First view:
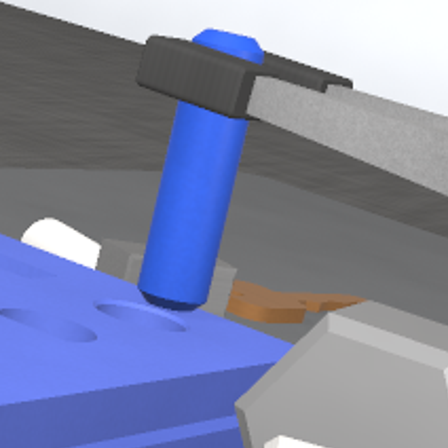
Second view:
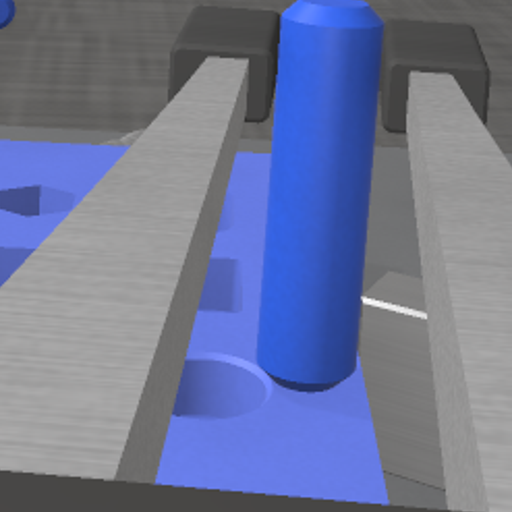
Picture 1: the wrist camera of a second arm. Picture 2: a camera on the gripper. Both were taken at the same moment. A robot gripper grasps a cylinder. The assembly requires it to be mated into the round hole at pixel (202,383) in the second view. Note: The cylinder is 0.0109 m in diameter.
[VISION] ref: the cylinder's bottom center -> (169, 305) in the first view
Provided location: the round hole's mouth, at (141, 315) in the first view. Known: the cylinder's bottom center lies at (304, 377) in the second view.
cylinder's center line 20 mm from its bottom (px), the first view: (198, 176)
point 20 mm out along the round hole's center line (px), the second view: (213, 205)
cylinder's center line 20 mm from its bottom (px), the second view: (318, 198)
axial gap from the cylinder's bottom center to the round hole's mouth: 0.03 cm
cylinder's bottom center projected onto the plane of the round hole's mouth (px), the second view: (304, 380)
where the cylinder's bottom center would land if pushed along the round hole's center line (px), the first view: (168, 307)
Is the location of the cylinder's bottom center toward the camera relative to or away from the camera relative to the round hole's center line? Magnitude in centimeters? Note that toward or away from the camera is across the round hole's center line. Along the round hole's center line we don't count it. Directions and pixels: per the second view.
0.24 cm away
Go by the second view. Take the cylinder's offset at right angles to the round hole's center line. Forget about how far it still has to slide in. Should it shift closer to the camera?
Yes
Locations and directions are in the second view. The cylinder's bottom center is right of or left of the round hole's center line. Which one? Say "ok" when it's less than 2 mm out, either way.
right
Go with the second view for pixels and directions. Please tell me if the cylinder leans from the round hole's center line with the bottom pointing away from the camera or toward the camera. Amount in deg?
3° toward
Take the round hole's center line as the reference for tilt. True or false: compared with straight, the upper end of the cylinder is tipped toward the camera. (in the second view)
False
